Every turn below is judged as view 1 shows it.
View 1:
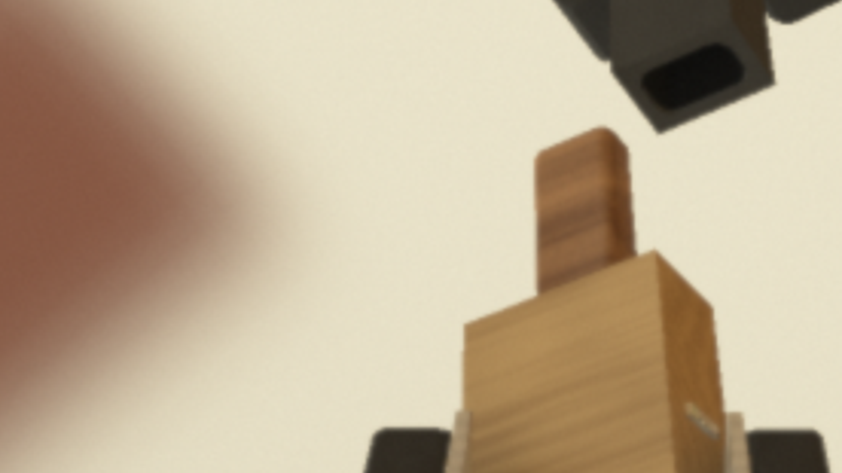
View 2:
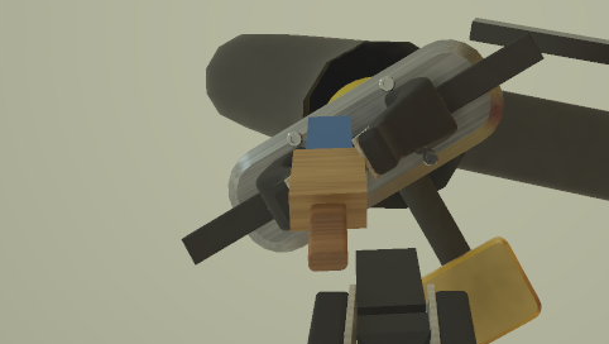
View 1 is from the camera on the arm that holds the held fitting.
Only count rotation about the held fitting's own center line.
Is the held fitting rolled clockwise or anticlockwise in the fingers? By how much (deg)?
31° anticlockwise
